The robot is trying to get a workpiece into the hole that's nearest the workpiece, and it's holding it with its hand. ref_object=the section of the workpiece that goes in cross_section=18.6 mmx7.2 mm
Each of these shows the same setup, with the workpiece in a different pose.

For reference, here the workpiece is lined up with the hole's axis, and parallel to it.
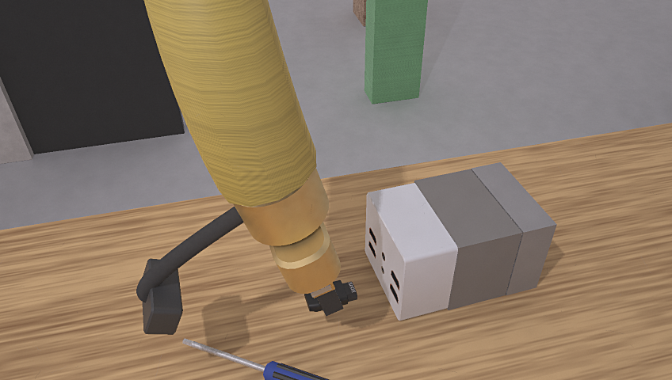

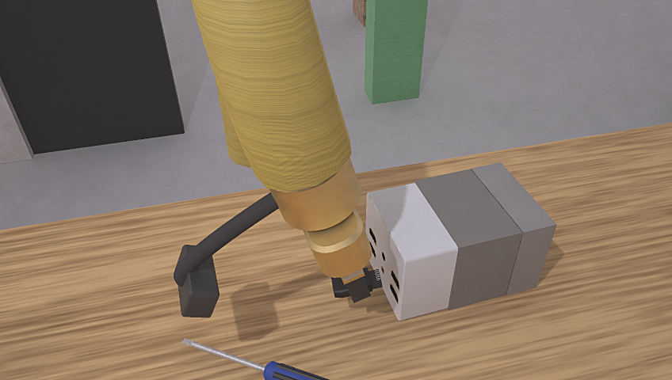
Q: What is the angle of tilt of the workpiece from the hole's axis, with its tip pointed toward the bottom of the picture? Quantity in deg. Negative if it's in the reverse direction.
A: 1
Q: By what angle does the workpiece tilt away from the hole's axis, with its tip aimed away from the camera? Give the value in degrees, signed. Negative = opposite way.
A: -13
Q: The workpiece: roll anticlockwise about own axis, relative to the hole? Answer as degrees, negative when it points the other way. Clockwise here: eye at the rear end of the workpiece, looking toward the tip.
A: 0
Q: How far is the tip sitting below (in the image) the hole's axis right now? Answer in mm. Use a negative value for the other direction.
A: -5.3
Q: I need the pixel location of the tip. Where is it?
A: [380, 276]
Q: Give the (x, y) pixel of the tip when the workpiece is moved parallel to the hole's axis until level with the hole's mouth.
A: [393, 273]

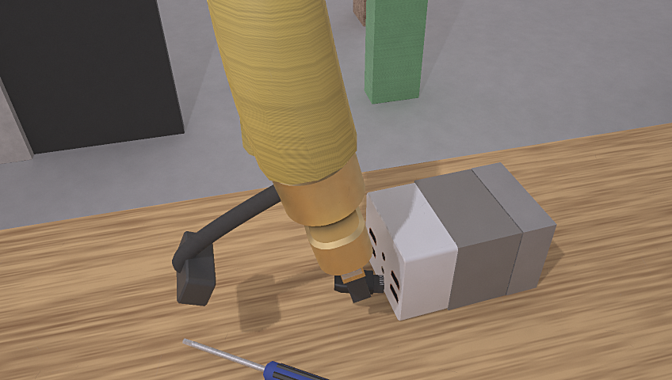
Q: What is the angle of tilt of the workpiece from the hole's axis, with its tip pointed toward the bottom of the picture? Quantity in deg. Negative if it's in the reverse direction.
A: 17
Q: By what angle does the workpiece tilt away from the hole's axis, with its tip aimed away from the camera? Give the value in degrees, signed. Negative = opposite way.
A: -8
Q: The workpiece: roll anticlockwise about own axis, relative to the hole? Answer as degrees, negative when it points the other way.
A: 2
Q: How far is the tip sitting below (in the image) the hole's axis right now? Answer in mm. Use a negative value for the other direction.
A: 0.9
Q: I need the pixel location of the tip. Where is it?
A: [383, 283]
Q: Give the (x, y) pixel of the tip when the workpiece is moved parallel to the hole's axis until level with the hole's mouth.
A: [397, 279]

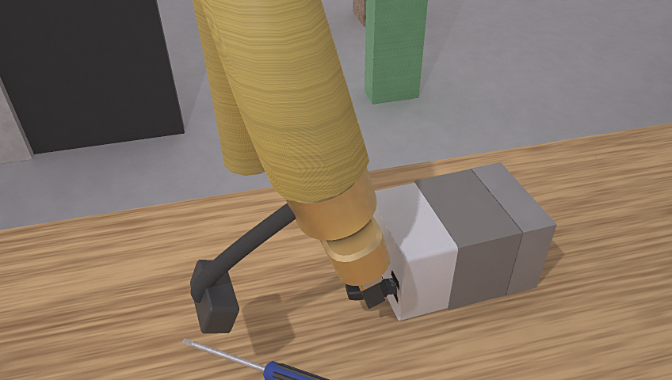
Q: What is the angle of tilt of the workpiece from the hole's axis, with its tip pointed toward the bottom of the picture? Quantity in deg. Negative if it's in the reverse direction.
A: 7
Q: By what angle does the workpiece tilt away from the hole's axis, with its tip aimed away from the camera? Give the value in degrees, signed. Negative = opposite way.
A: -4
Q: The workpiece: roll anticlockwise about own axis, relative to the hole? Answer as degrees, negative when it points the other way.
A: 16
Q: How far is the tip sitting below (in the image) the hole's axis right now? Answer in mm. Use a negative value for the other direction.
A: 4.8
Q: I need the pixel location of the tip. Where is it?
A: [394, 284]
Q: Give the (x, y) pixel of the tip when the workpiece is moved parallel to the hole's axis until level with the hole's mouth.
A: [396, 284]

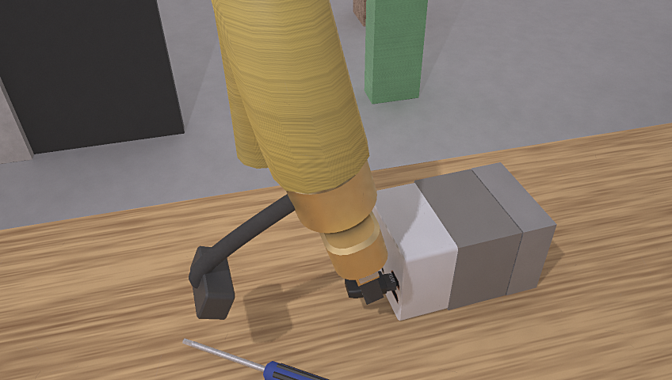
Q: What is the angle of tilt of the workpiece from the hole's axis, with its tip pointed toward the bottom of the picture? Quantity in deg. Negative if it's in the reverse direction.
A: 4
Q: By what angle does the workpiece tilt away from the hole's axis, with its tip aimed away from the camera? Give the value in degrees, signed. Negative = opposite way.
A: -4
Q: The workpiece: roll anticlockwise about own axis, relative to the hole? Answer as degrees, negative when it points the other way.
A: 7
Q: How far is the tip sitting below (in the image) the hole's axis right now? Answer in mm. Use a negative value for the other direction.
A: 0.6
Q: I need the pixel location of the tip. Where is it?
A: [393, 280]
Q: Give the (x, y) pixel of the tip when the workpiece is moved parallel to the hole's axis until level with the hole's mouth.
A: [394, 280]
